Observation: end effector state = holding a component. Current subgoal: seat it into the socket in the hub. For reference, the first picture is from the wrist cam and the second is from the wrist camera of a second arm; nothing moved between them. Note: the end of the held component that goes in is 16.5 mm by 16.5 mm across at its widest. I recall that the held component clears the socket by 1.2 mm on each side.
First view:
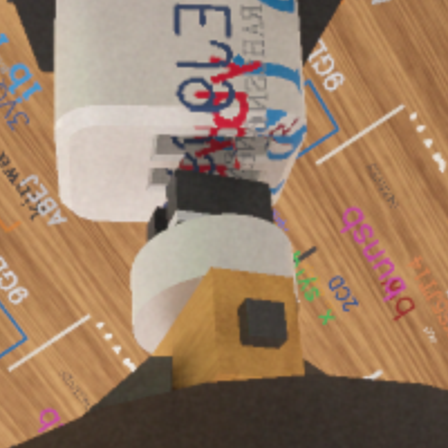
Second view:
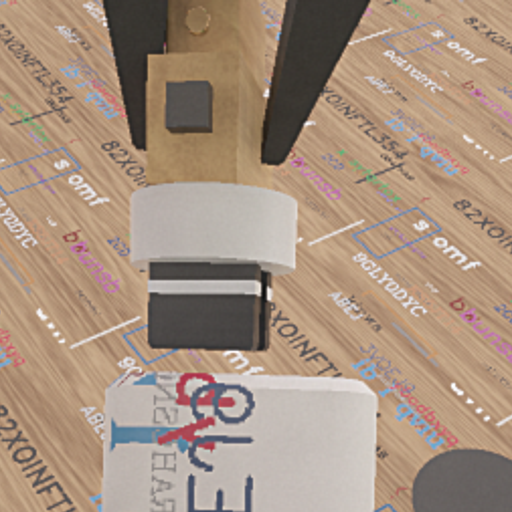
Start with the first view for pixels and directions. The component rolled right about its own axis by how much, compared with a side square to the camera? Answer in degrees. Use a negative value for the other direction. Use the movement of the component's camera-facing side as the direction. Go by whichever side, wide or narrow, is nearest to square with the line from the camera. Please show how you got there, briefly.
Across its tip, its midline runs from [162, 195] to [248, 208]
Square to the camera, that would run from [160, 205] to [252, 198]
So it's rolled about 22° right
=> 22
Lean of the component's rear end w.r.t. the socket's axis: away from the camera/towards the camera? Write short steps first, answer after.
If it were straight, the component would be seen about 65° from end-on
It's seen about 56° from end-on
Its rear end leans 65 - 56 = 9° towards the camera, so its tip points away from the camera
=> Towards
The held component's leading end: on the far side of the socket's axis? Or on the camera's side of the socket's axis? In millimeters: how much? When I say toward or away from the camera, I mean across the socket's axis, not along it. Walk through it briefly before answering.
The first view: tip at [206, 202], socket at [209, 165]
The second view: tip at [211, 350], socket at [206, 385]
Let g be the gap along the axis, d the offset away from the first view's camera, and s the offset to the right in the first view
s ≈ -0.9 mm
In the first view it looks 6.1 mm out along the axis: 0.89 g + 0.46 d = 6.1
In the second view it looks 5.7 mm out along the axis: 0.99 g - 0.13 d + 0.02 s = 5.7
Solving: g = 6.0 mm, d = 1.7 mm
=> 1.7 mm to the far side
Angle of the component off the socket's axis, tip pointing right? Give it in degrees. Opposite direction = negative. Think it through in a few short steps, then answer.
Tip at [206, 202]
30 mm back along its center line: [218, 361]
If it were straight, that would be at [213, 372]
The difference has a component of 5.4 px right
At about 6.29 px/mm, that's 5.4 / 6.29 = 0.9 mm
Its rear end leans asin(0.9 / 30) = 2° that way, so its tip points left
=> -2
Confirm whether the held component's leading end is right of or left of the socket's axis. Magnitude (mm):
0.9 mm left
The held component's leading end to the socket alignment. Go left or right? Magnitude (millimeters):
0.9 mm right
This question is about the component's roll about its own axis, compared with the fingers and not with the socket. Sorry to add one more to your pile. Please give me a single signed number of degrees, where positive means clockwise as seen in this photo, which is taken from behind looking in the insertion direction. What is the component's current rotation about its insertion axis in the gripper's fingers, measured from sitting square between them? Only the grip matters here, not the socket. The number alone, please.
18
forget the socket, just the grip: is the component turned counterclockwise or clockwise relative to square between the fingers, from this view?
clockwise
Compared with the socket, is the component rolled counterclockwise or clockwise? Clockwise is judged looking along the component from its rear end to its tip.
Clockwise
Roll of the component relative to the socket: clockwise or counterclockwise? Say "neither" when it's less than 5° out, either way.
Clockwise
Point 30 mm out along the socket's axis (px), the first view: [217, 333]
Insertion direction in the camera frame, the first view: [-0.04, -0.96, 0.29]
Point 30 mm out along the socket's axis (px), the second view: [211, 198]
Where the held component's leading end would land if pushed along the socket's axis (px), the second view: [210, 386]
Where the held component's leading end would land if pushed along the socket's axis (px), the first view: [204, 170]
